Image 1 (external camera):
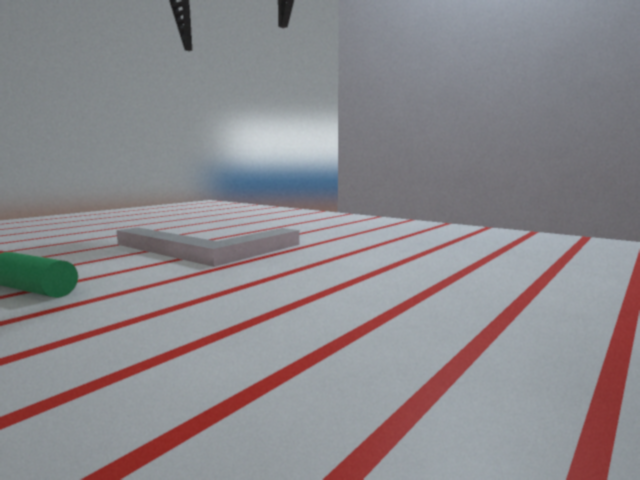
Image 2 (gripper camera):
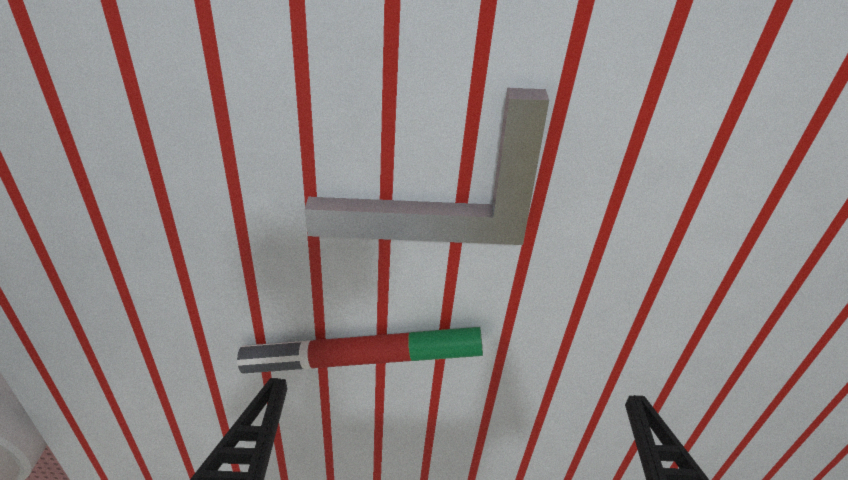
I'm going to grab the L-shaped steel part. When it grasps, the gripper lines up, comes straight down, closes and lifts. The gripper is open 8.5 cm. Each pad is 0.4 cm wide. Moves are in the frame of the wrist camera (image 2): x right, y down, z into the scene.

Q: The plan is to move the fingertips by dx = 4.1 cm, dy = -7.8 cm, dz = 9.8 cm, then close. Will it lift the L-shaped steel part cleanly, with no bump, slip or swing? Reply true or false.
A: true

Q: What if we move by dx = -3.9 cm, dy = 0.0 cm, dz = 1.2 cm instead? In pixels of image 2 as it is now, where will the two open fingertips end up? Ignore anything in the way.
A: (152, 372) and (465, 387)

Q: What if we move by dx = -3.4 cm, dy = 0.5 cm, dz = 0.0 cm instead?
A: (150, 401) and (490, 418)

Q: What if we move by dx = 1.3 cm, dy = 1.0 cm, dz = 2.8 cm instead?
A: (352, 393) and (637, 407)

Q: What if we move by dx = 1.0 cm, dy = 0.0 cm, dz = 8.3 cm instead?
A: (362, 330) and (576, 340)

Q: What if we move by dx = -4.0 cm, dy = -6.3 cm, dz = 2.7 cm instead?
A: (175, 148) and (459, 162)

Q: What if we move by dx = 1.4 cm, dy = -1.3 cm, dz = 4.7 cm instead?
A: (362, 309) and (617, 321)

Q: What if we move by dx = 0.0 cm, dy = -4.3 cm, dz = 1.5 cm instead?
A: (300, 214) and (606, 229)
